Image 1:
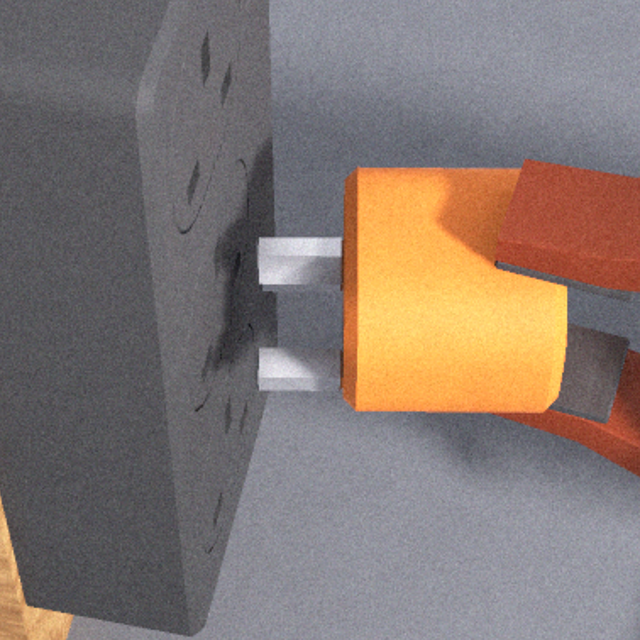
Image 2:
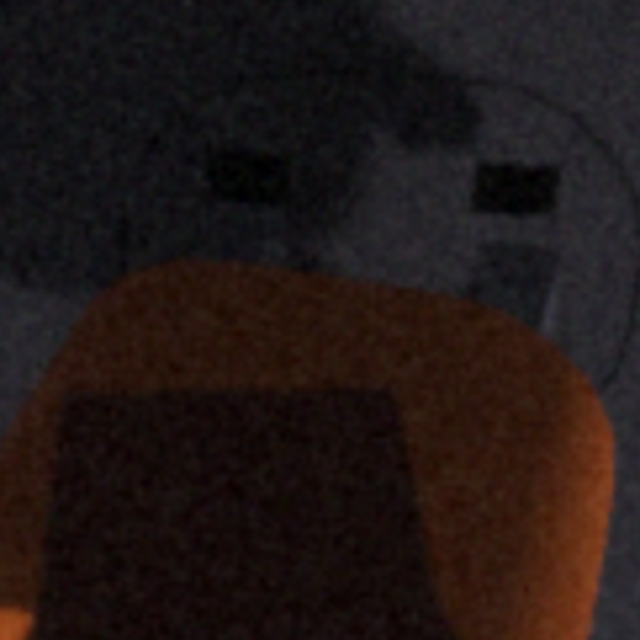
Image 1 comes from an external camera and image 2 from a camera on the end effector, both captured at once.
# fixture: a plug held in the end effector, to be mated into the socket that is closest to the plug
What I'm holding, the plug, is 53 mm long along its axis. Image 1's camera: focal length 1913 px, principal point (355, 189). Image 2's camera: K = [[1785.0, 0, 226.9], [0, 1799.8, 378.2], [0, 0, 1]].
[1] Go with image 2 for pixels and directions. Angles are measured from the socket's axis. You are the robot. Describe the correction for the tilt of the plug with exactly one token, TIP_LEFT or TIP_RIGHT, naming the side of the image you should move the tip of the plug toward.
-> TIP_LEFT
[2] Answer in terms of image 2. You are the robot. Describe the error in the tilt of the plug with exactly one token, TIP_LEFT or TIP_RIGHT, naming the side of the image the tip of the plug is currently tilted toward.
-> TIP_RIGHT
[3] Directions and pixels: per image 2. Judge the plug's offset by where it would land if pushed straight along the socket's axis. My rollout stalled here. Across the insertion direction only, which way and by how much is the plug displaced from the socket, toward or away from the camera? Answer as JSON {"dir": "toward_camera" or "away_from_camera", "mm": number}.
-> {"dir": "away_from_camera", "mm": 1.4}
